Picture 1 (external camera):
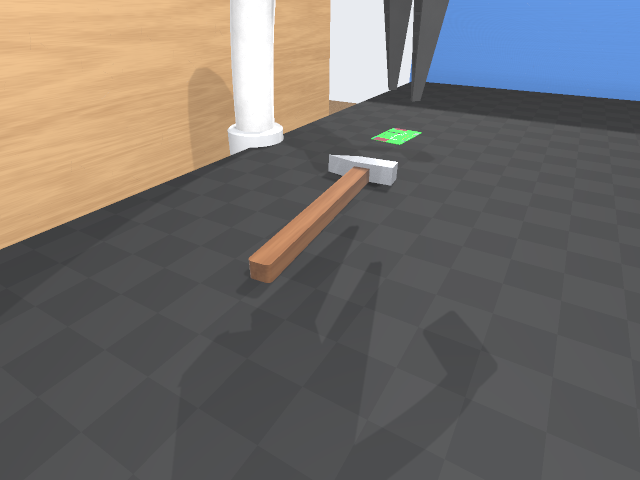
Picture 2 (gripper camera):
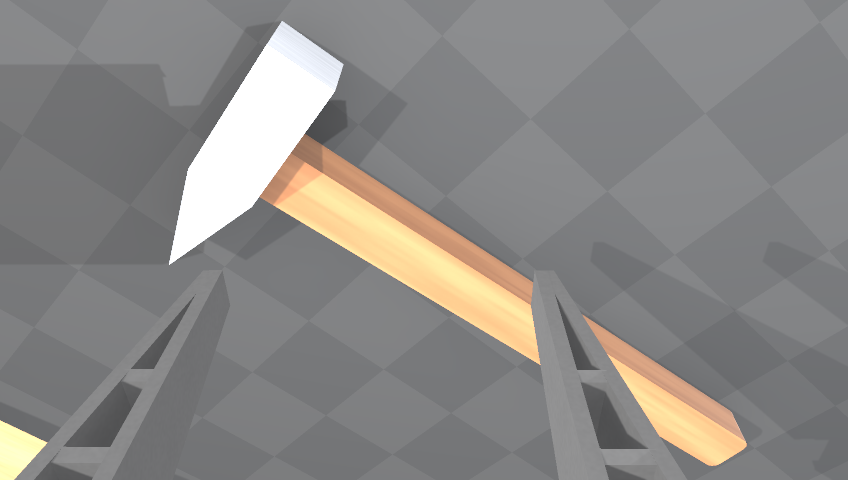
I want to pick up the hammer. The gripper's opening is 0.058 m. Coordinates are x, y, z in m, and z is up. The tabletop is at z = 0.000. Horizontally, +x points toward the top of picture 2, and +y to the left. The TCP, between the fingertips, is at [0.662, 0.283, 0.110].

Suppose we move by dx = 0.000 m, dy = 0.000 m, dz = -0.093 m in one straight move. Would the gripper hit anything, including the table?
Yes.

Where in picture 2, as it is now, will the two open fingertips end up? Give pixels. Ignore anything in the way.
[304, 98] and [494, 98]

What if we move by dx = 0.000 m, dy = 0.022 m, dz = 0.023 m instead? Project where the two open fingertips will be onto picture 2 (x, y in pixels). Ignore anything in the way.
[51, 376] and [411, 377]

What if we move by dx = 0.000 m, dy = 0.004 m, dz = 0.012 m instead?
[187, 331] and [519, 332]

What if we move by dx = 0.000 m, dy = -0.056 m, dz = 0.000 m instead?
[521, 289] and [831, 290]

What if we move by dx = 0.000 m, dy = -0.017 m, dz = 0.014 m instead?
[304, 338] and [642, 339]

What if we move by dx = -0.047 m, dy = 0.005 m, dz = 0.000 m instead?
[240, 447] and [492, 448]

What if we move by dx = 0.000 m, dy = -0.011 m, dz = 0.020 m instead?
[259, 366] and [614, 367]

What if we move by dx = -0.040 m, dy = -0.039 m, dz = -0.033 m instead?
[429, 328] and [649, 328]

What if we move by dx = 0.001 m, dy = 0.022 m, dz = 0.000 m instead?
[110, 282] and [417, 282]
